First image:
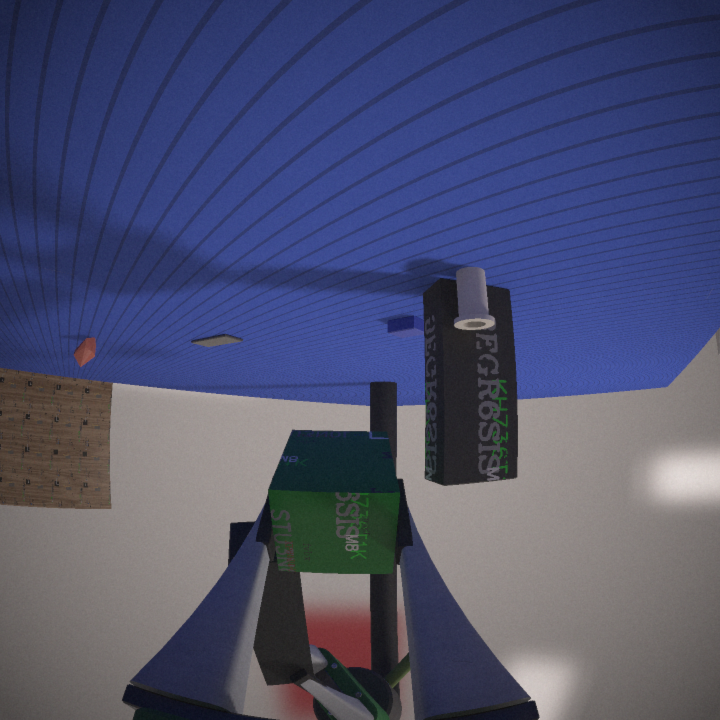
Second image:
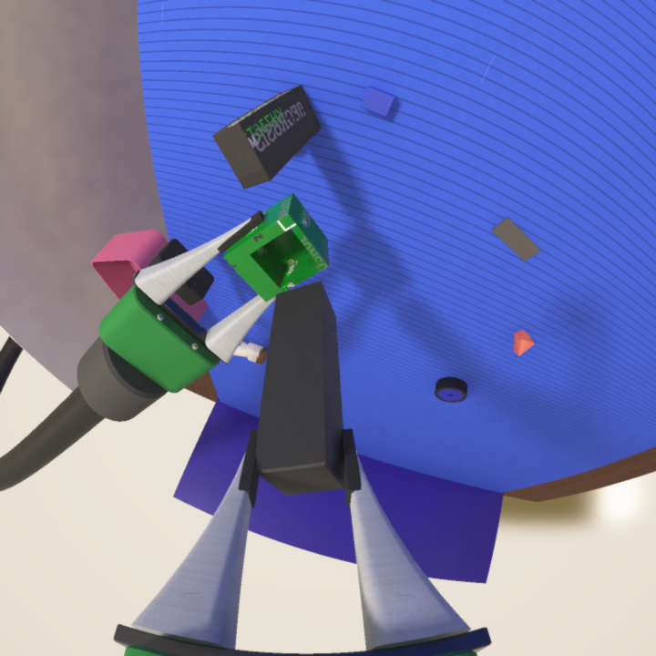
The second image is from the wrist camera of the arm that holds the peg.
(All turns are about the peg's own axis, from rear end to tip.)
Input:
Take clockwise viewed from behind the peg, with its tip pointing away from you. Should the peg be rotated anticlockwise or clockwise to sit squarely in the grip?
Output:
Clockwise
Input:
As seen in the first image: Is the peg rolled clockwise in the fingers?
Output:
Yes
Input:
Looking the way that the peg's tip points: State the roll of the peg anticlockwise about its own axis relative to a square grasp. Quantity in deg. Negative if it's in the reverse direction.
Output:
+19.5
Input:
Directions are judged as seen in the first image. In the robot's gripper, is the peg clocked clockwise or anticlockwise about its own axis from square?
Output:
Clockwise
